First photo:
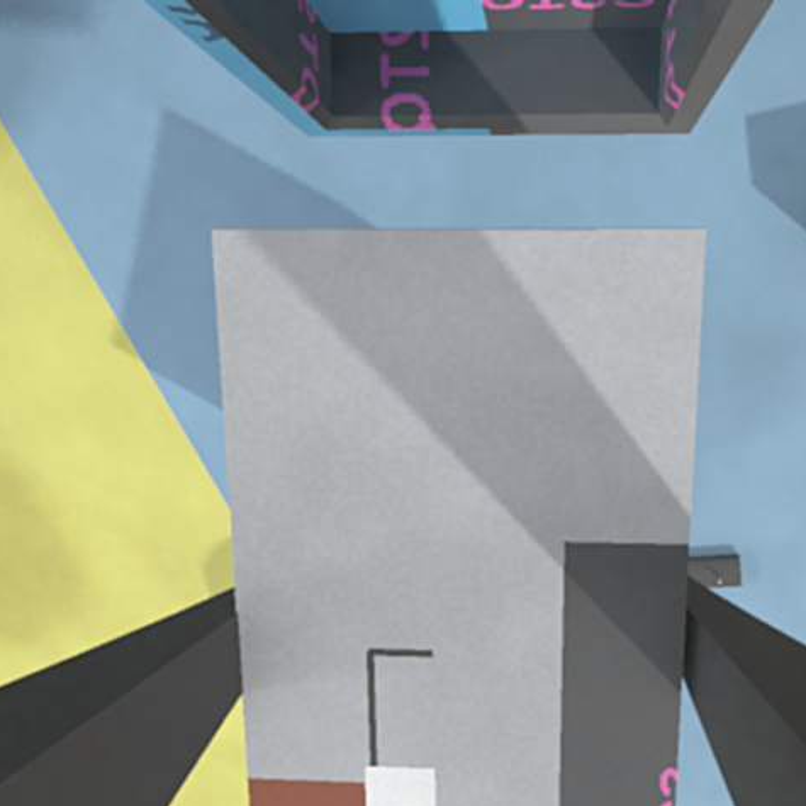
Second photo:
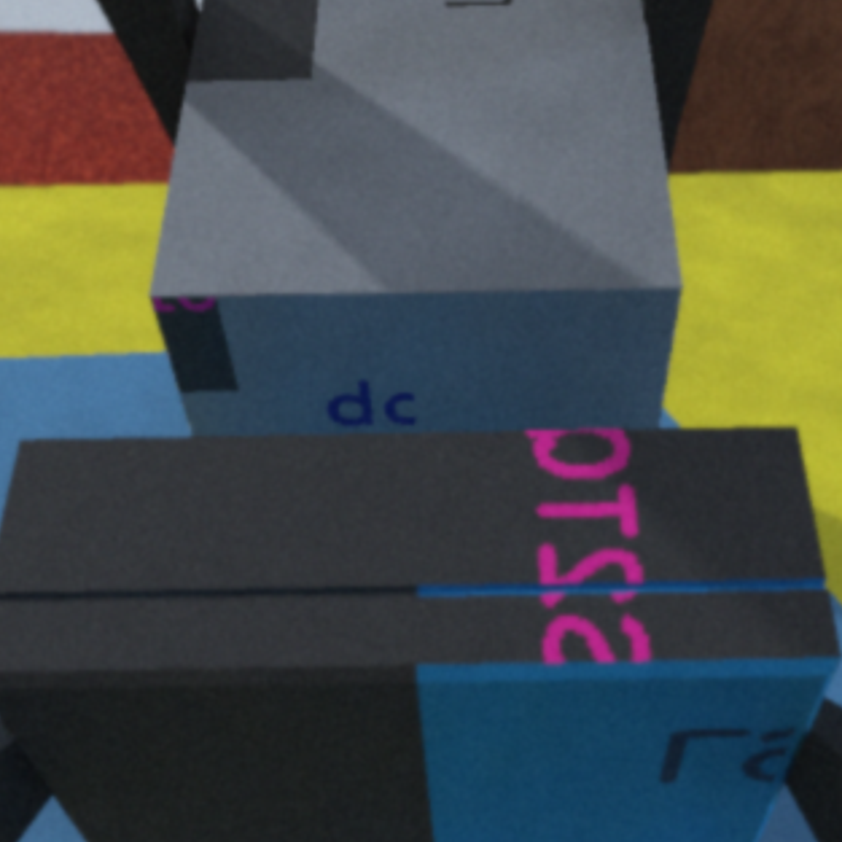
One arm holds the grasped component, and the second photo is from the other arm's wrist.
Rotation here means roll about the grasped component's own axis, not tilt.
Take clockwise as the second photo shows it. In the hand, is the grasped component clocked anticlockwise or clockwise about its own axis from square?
Clockwise
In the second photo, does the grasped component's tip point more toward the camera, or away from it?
Toward
